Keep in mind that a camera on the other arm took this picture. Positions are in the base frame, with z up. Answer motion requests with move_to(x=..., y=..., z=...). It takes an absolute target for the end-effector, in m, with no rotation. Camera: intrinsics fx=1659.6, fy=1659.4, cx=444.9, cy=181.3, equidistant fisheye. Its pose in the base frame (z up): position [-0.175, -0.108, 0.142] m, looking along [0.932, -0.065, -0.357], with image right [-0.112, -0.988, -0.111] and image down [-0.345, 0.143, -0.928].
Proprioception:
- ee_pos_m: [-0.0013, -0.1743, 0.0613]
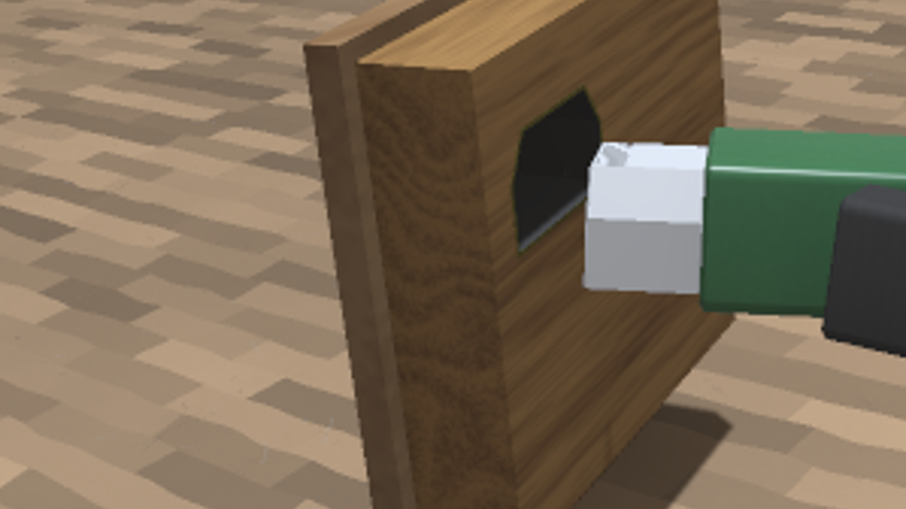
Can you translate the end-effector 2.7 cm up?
move_to(x=-0.0013, y=-0.1743, z=0.0883)
